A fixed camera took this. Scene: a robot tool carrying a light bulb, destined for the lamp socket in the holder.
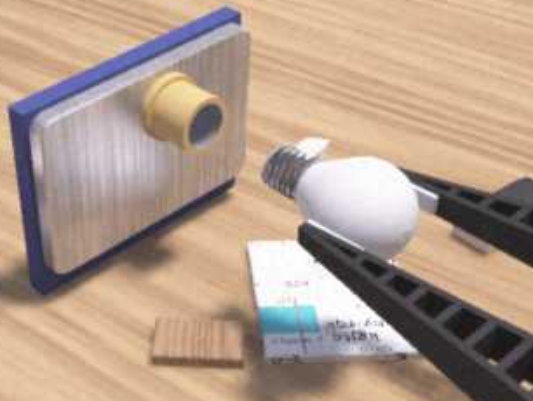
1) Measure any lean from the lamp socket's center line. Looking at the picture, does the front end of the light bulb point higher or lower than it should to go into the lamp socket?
higher
